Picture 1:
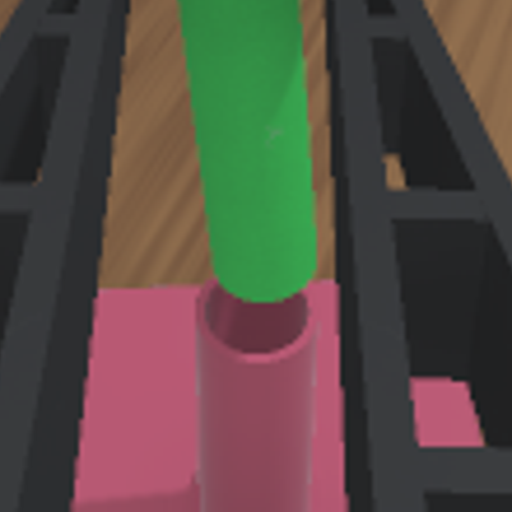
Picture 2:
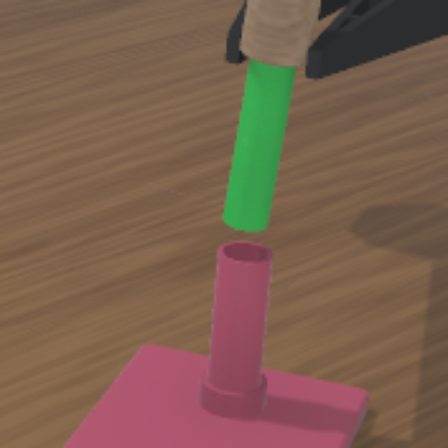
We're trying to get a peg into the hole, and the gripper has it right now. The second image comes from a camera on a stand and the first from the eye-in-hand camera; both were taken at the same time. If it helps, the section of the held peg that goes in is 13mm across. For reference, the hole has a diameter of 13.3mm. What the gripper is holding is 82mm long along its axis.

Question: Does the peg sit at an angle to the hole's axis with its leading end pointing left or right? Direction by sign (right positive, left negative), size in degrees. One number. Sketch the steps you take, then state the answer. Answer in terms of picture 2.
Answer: Leading end at [245, 221]
50 mm back along its center line: [274, 58]
If it were straight, that would be at [260, 56]
The difference has a component of 14.1 px right
At about 3.64 px/mm, that's 14.1 / 3.64 = 3.9 mm
Its back end leans asin(3.9 / 50) = 4° that way, so its leading end points left
Answer: -4
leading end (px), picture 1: [264, 259]
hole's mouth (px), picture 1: [256, 310]
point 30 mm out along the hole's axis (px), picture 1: [258, 137]
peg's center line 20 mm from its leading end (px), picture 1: [253, 142]
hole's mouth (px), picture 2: [245, 252]
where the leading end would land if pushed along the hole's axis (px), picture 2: [242, 251]
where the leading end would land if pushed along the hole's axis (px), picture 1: [264, 310]
